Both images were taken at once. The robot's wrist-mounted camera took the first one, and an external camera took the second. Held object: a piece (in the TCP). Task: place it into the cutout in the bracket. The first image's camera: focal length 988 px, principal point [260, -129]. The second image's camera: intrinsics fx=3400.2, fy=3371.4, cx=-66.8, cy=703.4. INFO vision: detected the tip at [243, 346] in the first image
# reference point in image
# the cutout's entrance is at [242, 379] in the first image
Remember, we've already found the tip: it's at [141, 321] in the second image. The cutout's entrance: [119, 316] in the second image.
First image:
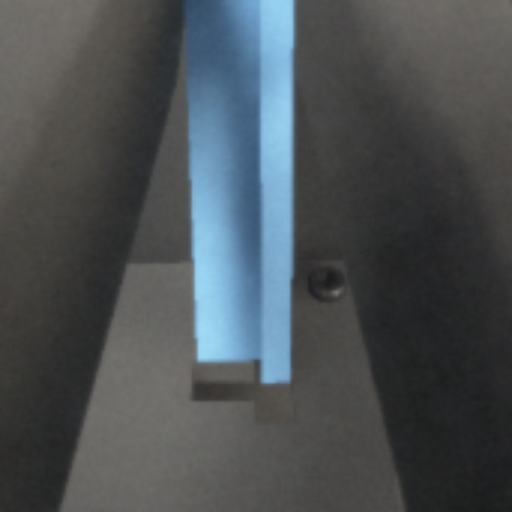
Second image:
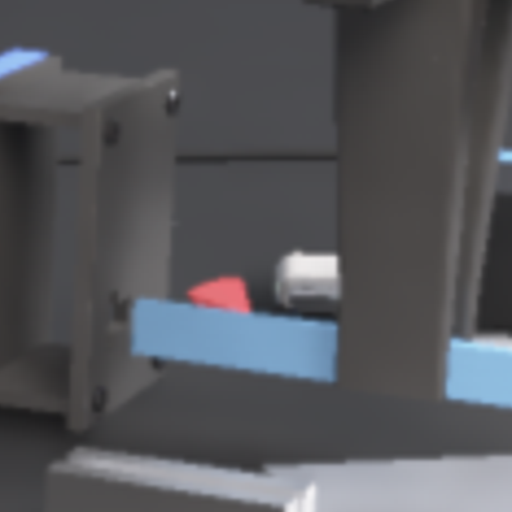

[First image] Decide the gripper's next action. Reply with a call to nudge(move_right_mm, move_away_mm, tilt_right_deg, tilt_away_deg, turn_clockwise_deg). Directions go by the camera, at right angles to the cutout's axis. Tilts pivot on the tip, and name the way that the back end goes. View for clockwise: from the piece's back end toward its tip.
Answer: nudge(-0.2, -0.2, 0, 0, 0)
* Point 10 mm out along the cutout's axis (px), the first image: [240, 314]
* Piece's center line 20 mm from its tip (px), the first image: [241, 206]
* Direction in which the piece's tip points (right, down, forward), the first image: [0.01, 0.93, 0.36]
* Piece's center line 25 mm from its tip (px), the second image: [262, 337]
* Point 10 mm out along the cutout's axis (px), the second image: [166, 323]
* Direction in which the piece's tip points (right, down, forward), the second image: [-0.91, -0.17, 0.37]
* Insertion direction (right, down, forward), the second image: [-0.92, -0.17, 0.36]
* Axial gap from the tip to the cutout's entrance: 5 mm
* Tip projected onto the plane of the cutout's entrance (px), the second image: [118, 318]
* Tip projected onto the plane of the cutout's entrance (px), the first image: [244, 378]
